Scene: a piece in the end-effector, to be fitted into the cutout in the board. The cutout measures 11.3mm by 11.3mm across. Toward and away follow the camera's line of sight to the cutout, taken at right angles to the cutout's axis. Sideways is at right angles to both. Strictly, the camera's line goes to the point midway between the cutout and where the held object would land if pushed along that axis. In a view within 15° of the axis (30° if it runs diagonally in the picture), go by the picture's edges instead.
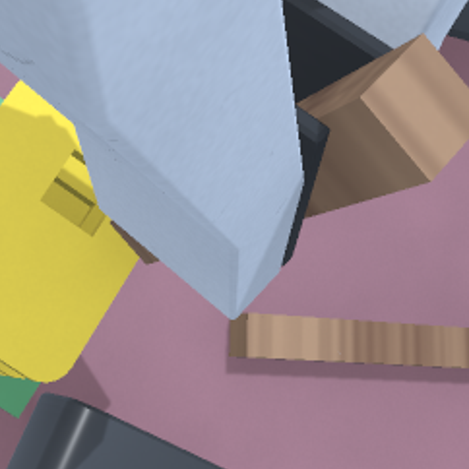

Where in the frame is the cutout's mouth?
x=83, y=192

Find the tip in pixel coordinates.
x=147, y=225

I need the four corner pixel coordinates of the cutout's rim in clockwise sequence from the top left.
x=74, y=149, x=125, y=185, x=92, y=237, x=39, y=200

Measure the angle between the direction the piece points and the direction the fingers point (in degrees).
27°

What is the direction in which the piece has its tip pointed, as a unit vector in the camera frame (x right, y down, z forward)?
[-0.34, 0.20, 0.92]

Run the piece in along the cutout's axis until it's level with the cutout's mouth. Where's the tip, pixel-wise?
x=143, y=226

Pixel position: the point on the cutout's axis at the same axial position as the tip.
x=86, y=190

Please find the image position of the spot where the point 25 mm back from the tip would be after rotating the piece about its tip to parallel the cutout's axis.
x=199, y=202

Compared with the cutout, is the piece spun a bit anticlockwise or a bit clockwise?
clockwise

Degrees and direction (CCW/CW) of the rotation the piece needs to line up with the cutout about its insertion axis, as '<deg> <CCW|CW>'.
14 CCW

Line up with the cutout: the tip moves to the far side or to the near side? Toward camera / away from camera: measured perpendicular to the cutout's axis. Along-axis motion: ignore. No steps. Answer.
near side

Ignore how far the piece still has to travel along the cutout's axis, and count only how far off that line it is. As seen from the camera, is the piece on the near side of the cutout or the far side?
far
